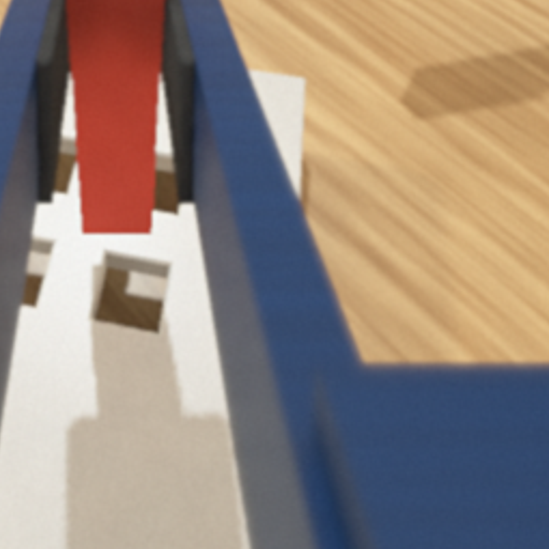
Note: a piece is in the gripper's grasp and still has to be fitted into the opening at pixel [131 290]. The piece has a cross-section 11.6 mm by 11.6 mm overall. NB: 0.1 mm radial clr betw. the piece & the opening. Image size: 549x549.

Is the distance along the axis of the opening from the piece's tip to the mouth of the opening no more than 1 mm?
no
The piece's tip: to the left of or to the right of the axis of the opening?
left
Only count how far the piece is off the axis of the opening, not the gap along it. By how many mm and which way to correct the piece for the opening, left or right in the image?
2.0 mm right
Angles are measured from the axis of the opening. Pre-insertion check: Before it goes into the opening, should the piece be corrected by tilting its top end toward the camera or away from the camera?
Its top end should be tilted 2° away from the camera.
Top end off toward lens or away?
toward
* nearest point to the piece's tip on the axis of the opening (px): (130, 245)
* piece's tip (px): (116, 202)
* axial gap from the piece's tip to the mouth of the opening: 16.2 mm
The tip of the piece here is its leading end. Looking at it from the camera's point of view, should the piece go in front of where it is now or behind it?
front
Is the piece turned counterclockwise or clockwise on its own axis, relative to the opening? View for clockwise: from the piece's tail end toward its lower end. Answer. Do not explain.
counterclockwise
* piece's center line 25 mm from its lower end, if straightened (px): (113, 114)
